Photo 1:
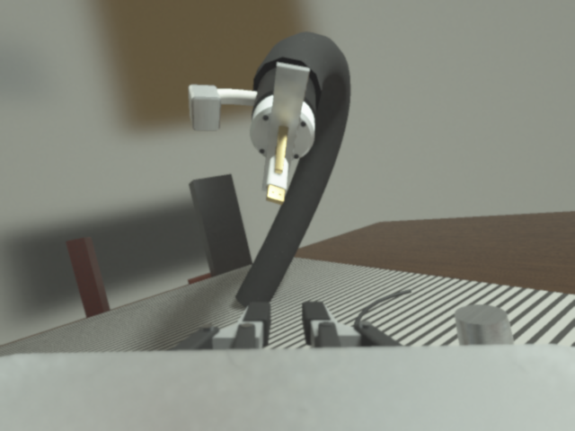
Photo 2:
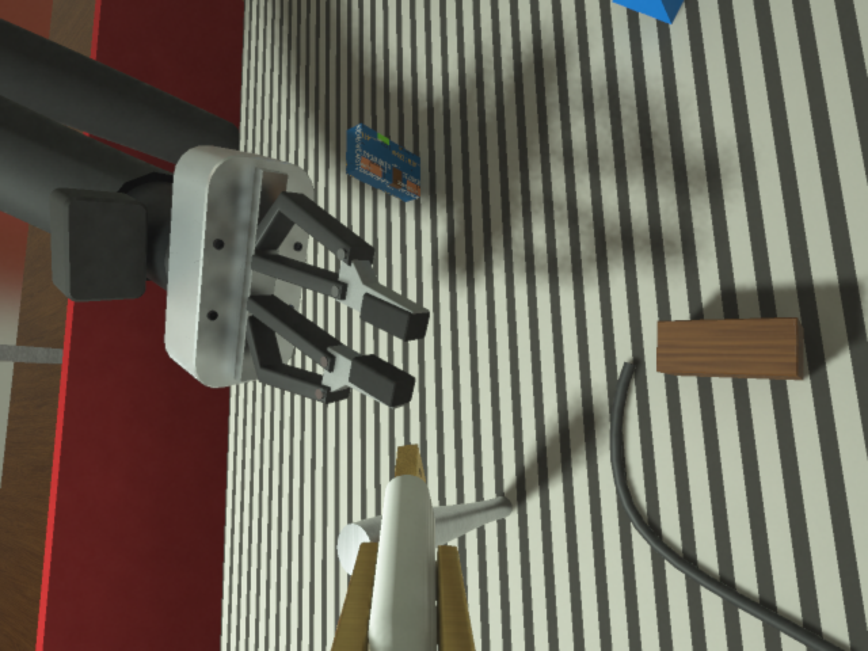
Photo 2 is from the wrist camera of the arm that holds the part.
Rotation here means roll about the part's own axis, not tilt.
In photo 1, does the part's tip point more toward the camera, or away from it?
toward
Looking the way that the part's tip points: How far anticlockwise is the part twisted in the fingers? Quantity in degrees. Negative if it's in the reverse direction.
13
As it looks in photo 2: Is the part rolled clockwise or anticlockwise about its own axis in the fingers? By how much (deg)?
13 deg anticlockwise
